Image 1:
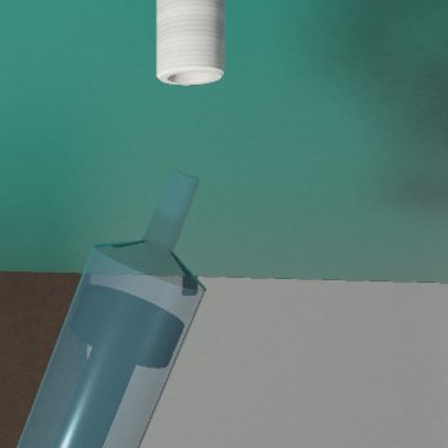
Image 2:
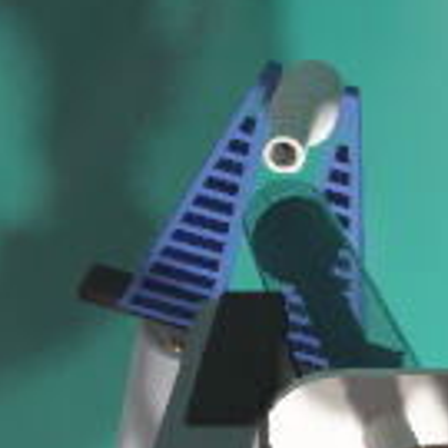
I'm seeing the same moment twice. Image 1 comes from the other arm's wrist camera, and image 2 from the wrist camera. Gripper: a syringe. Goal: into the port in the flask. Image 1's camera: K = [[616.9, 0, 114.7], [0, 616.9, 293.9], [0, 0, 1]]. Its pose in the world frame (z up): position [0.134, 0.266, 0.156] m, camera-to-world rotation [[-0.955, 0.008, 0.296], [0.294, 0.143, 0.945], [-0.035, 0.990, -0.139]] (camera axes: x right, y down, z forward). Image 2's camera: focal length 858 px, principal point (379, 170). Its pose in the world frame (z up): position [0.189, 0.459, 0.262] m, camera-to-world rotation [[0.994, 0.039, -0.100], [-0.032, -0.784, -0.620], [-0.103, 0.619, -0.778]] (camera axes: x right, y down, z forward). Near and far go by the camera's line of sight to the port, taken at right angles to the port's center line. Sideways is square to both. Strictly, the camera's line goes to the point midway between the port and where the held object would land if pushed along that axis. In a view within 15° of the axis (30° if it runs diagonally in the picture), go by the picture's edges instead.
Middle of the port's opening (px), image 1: (190, 77)
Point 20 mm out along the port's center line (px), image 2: (265, 193)
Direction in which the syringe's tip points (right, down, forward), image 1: [0.36, -0.91, -0.19]
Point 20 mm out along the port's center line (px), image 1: (189, 224)
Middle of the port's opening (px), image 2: (283, 154)

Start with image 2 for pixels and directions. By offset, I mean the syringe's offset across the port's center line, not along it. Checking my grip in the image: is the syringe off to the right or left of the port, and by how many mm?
Right, 1 mm
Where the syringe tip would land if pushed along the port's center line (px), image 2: (284, 163)
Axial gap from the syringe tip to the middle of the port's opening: 13 mm
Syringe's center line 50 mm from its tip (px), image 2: (335, 324)
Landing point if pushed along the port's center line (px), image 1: (187, 74)
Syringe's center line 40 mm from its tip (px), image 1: (84, 430)

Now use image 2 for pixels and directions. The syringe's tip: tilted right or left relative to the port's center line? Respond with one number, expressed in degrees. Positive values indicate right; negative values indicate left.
-21

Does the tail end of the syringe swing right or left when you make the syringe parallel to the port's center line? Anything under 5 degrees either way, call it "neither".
Left

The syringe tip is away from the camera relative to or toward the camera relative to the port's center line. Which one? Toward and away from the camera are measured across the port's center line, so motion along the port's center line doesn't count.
Away
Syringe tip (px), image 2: (272, 188)
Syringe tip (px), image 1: (186, 175)

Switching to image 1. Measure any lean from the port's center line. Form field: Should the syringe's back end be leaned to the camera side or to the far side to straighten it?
The back end should be leaned 2° to the camera side.

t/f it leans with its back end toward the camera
false

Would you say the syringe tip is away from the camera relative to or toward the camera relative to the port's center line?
Toward

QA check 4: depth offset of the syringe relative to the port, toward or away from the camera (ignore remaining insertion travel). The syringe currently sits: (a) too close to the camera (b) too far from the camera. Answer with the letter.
a
